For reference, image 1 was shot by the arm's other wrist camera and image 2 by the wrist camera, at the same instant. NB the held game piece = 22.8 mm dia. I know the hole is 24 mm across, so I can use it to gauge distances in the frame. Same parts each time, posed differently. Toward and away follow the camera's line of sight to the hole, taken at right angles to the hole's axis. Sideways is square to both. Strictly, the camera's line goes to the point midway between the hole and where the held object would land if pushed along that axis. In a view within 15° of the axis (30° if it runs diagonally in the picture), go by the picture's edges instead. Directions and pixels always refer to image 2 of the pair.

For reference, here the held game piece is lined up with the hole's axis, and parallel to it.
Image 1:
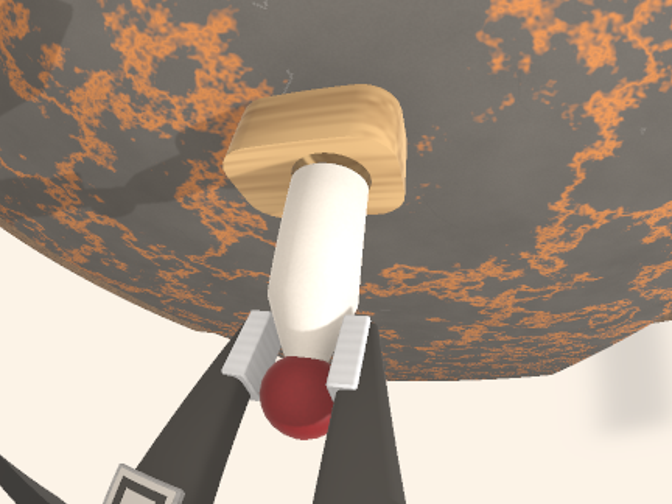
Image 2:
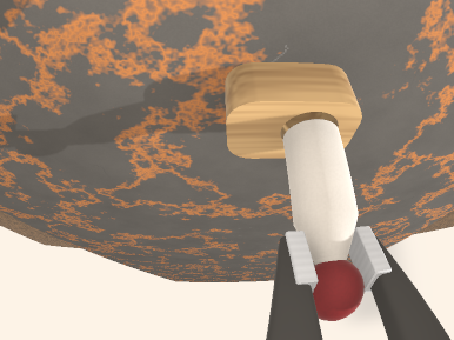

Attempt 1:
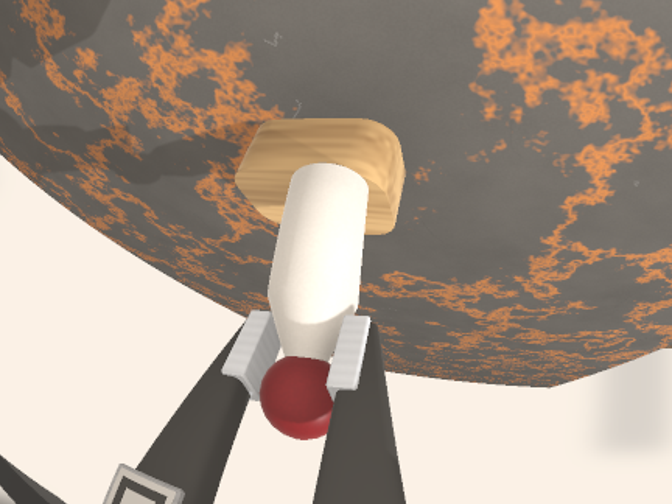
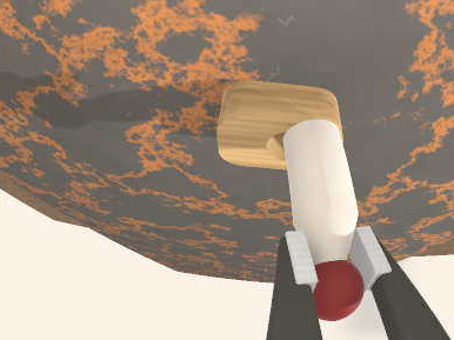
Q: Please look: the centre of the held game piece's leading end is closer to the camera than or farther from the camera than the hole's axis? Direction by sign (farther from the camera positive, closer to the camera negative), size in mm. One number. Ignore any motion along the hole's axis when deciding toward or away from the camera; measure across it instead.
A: -11

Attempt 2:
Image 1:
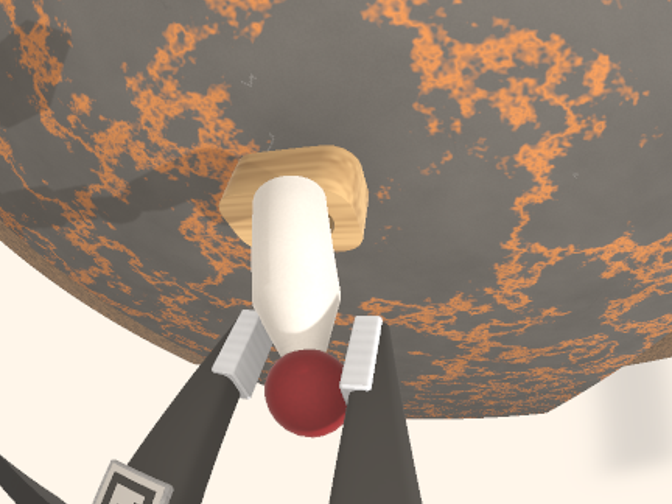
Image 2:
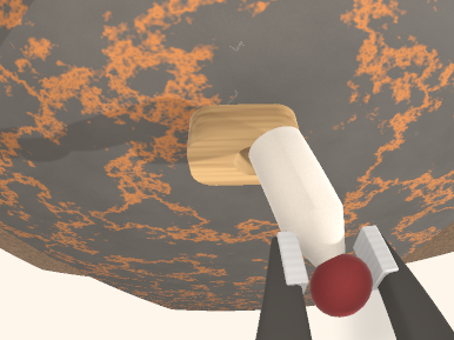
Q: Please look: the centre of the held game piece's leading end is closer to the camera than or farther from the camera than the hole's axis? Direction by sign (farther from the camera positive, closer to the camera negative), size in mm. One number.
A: -20
